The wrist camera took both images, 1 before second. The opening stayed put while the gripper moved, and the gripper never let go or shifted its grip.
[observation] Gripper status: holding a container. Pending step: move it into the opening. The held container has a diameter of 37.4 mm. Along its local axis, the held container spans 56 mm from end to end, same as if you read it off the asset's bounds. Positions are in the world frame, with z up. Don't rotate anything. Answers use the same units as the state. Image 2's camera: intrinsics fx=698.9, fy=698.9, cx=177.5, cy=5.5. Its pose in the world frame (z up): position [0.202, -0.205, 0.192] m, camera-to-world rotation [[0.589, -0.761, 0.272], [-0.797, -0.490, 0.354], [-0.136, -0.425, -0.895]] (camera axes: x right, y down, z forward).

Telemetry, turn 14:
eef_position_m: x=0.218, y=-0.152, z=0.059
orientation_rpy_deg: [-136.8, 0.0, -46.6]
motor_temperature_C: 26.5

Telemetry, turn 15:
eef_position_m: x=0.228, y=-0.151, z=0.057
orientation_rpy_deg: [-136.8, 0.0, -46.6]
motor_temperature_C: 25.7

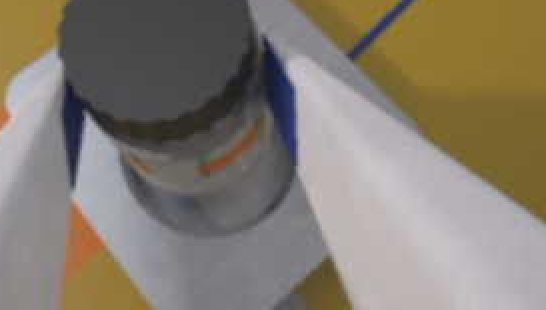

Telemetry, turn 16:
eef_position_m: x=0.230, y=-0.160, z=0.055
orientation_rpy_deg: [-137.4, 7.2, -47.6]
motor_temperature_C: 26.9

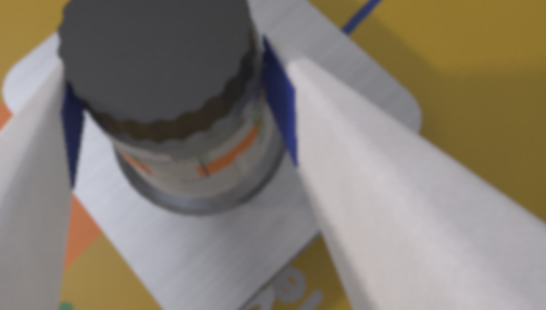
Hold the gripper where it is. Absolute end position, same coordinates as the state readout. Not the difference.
x=0.230, y=-0.160, z=0.055
